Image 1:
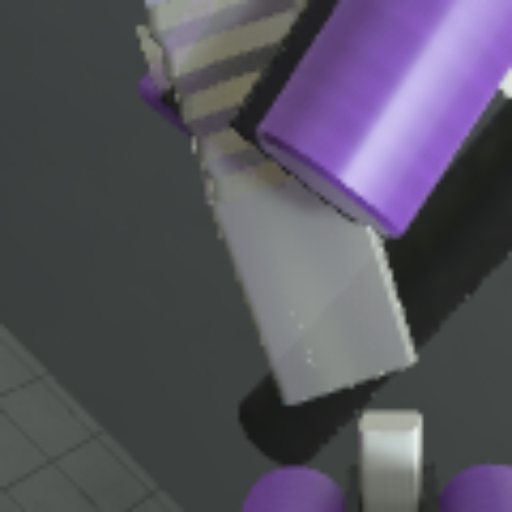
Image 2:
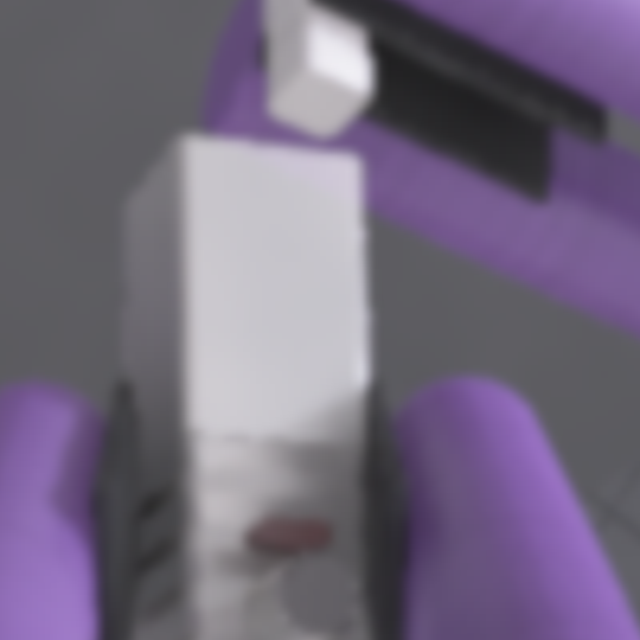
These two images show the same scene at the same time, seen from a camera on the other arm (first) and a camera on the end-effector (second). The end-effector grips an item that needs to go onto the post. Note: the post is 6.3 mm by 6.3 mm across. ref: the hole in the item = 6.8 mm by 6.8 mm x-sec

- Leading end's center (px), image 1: (342, 356)
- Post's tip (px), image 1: (389, 421)
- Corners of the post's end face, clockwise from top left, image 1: (363, 410), (420, 410), (415, 432), (357, 431)
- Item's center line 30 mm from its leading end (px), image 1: (252, 94)
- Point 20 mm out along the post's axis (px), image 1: (383, 239)
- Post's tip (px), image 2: (318, 103)
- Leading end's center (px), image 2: (239, 182)
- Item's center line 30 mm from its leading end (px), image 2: (249, 552)
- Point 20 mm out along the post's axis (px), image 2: (325, 306)
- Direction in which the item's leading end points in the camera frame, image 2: [-0.02, -0.97, 0.25]
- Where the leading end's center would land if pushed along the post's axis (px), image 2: (239, 124)
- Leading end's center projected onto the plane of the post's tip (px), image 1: (344, 408)
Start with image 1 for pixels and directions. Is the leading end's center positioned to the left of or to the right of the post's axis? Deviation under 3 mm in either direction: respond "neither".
Left
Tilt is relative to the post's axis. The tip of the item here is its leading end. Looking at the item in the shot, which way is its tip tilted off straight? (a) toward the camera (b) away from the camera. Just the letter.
b
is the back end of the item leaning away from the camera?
no
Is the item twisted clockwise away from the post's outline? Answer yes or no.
No
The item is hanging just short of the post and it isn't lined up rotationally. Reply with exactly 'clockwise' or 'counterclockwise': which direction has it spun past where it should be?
counterclockwise
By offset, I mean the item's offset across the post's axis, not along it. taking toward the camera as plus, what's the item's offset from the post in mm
-5 mm
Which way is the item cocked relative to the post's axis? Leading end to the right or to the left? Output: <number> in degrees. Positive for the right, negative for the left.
+15
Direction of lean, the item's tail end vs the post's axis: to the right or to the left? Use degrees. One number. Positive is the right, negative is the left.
-15
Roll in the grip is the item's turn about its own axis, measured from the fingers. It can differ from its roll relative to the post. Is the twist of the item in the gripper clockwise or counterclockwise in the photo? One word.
clockwise
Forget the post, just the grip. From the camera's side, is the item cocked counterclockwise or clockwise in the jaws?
clockwise
